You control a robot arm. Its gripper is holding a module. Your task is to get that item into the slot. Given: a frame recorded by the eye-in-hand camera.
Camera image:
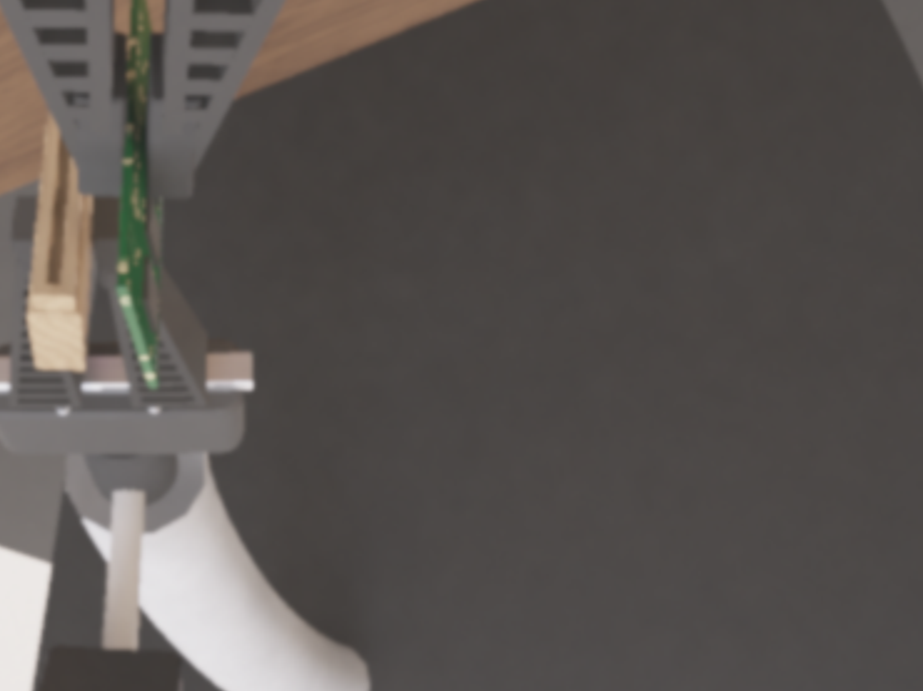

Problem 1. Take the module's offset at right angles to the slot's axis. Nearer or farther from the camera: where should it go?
farther
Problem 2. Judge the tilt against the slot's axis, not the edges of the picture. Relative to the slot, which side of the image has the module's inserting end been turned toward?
Right
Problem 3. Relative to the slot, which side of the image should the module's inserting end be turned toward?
Left
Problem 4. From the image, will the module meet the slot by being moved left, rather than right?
Yes
